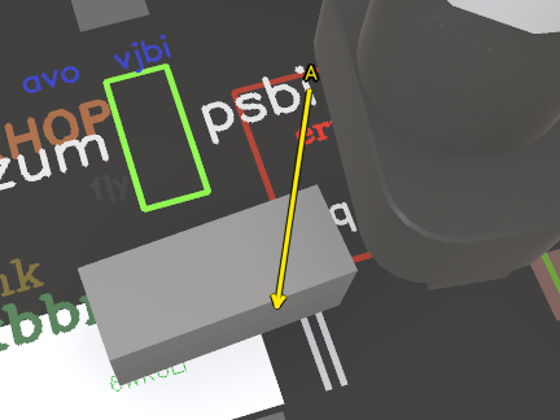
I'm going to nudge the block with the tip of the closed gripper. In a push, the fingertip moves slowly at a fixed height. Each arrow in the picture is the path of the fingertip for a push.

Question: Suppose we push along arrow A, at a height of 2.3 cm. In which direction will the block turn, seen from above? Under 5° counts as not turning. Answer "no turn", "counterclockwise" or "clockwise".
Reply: clockwise
